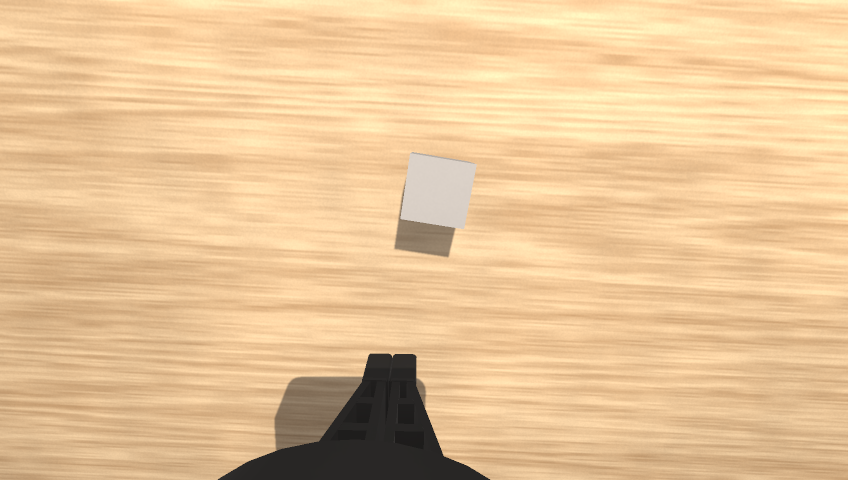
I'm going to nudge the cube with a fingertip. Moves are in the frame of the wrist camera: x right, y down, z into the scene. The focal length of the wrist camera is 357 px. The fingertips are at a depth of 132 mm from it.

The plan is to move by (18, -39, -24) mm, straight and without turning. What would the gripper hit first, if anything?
Nothing
